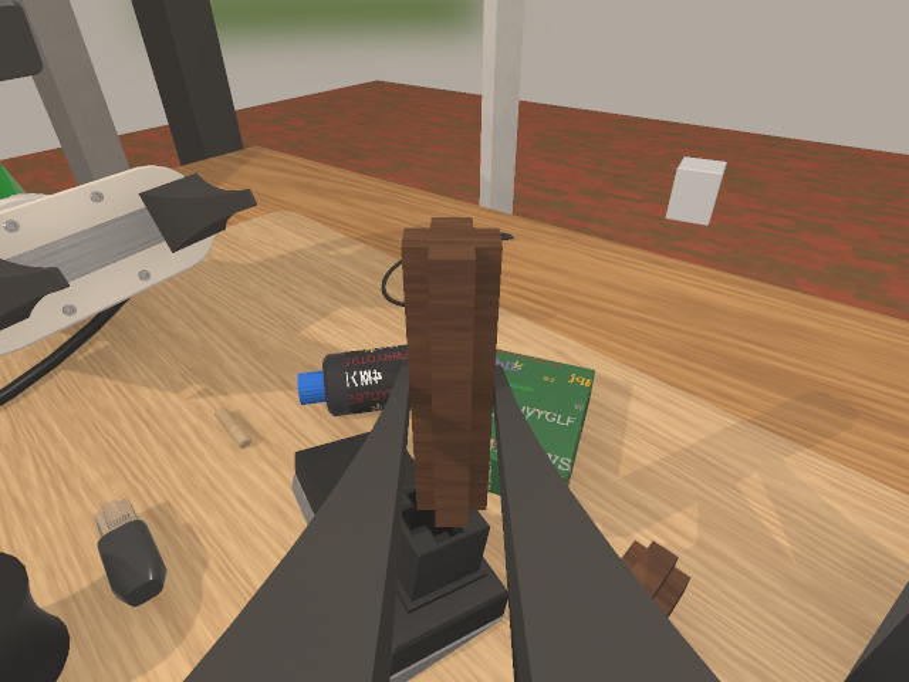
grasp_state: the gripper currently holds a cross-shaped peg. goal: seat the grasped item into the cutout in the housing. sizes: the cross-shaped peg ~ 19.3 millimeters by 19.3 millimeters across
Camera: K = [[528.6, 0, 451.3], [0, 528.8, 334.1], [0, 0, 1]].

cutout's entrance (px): x=435, y=509
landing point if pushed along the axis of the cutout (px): x=446, y=525
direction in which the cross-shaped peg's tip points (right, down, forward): [0.00, 0.81, 0.58]
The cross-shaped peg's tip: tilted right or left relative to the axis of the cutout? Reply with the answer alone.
right
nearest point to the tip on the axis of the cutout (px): x=440, y=482
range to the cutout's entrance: 16.9 cm
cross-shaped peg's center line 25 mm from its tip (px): x=451, y=435
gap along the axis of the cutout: 11.7 mm
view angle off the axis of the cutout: 42°
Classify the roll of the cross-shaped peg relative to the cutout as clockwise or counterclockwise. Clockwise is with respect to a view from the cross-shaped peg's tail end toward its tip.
clockwise
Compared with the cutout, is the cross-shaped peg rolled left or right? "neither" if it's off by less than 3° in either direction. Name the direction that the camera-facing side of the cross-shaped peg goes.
left
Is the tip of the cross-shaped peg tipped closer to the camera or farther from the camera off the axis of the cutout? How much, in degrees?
7° farther
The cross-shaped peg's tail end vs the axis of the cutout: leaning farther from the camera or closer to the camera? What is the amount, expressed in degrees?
7° closer
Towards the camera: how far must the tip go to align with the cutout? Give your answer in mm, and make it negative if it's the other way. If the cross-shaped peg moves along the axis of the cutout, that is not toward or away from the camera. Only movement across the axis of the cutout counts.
-4.9
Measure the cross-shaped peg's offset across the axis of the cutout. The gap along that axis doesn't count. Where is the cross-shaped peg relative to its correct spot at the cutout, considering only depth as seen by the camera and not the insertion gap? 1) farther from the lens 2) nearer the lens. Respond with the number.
2
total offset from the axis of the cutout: 6.4 mm
